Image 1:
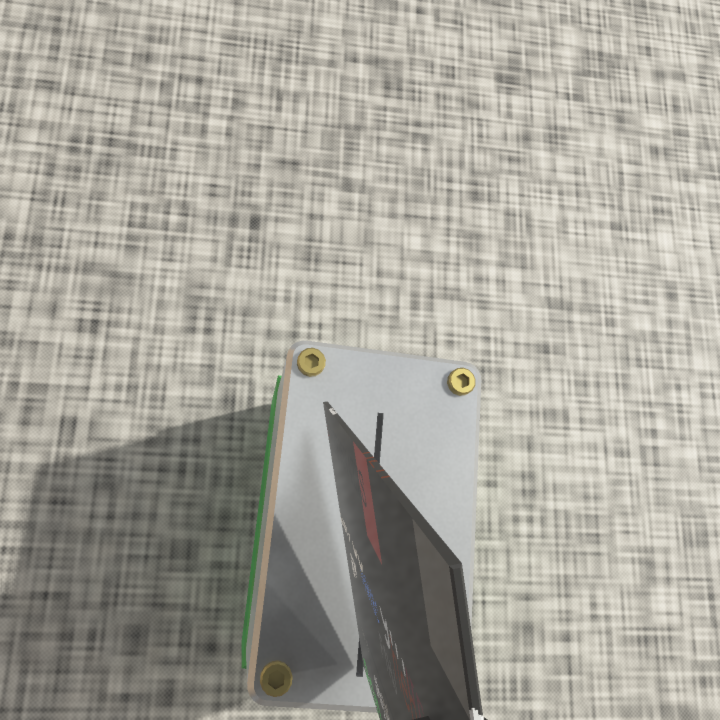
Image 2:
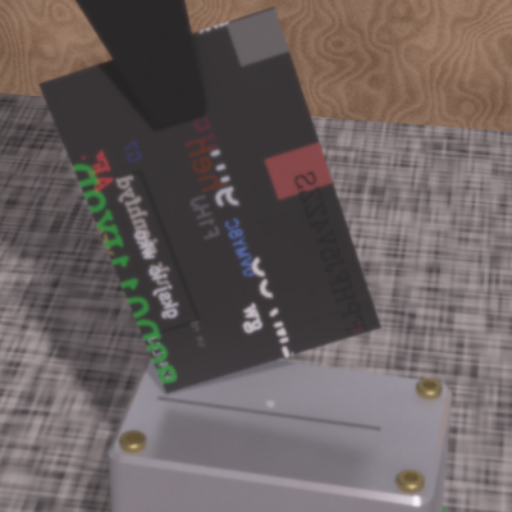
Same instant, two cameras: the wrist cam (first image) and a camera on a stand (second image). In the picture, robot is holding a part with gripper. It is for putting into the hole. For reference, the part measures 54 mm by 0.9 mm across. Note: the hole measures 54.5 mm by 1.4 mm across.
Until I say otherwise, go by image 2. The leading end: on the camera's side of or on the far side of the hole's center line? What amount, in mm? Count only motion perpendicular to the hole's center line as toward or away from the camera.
6.9 mm to the far side

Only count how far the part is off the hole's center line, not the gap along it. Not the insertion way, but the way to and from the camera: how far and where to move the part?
6.9 mm closer to the camera

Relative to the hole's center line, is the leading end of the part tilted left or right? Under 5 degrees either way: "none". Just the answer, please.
Right

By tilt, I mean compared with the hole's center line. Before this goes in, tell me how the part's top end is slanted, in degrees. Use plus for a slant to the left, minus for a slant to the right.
+18°

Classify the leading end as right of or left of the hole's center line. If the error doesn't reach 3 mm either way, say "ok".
ok

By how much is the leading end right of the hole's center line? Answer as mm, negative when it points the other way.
1.2

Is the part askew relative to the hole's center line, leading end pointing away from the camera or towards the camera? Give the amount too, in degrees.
2 degrees towards

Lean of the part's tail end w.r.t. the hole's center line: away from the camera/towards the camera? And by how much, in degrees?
2 degrees away

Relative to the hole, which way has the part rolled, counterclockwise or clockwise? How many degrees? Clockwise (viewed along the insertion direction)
17 degrees counterclockwise

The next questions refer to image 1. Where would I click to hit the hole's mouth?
(370, 538)

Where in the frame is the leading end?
(345, 535)

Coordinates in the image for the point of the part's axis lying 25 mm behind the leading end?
(366, 586)

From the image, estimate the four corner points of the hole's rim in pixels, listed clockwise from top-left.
(377, 416), (383, 417), (363, 672), (356, 671)

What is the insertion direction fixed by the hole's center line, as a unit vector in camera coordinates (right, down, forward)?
[-0.16, 0.25, 0.96]

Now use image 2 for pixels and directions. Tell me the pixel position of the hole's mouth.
(267, 413)

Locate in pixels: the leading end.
(273, 360)

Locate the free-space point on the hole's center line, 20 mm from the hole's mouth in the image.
(268, 345)

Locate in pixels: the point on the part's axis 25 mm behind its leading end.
(241, 275)

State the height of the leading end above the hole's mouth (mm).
10.6

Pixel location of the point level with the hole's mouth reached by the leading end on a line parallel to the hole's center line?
(272, 395)

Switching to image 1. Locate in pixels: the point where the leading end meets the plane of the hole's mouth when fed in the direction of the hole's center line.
(338, 535)

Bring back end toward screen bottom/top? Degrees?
Toward screen top, 18°
